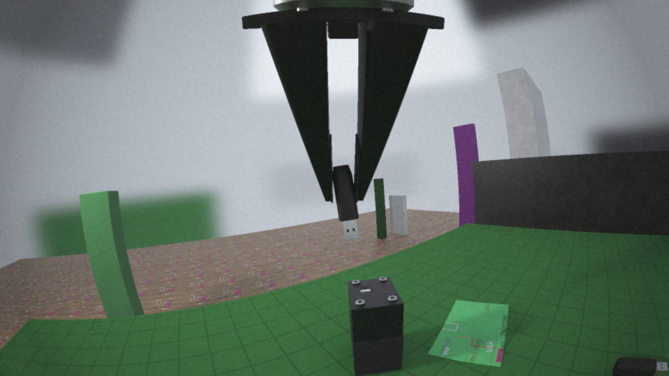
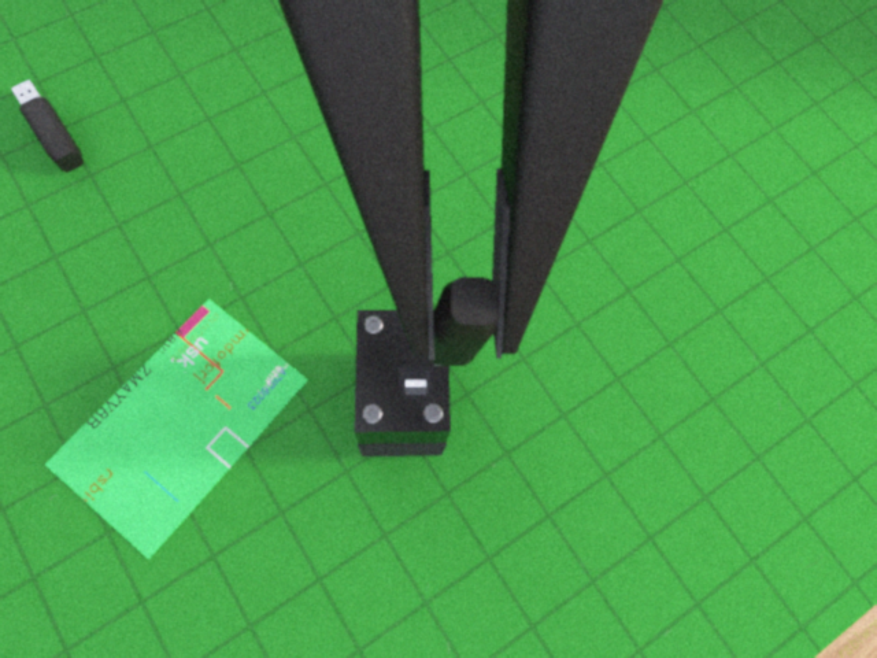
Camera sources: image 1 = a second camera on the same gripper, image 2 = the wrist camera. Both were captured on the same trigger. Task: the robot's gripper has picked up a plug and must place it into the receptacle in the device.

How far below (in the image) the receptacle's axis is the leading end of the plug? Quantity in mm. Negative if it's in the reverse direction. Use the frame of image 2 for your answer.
0
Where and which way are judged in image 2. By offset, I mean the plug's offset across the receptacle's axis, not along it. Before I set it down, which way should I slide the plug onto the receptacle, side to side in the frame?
Left
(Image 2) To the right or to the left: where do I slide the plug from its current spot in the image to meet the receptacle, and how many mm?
To the left, 7 mm
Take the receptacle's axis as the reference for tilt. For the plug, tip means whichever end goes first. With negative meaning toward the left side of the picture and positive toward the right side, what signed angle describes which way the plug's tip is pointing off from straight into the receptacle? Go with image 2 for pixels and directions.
-4°
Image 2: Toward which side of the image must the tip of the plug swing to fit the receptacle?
Right
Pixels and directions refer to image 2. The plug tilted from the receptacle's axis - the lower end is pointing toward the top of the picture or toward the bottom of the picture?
up
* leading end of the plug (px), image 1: (351, 238)
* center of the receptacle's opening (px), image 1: (365, 289)
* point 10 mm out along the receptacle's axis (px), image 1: (364, 275)
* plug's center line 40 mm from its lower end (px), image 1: (341, 173)
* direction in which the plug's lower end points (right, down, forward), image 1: [0.16, 0.99, 0.01]
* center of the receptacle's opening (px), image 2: (416, 382)
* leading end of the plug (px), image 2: (443, 352)
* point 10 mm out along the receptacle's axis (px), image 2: (416, 375)
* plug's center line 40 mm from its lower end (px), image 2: (470, 307)
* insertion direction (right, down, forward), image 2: [-0.06, 0.31, 0.95]
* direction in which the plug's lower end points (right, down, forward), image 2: [-0.13, 0.27, 0.95]
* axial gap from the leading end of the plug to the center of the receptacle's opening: 36 mm
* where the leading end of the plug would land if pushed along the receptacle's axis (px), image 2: (436, 383)
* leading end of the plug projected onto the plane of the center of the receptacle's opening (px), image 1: (355, 290)
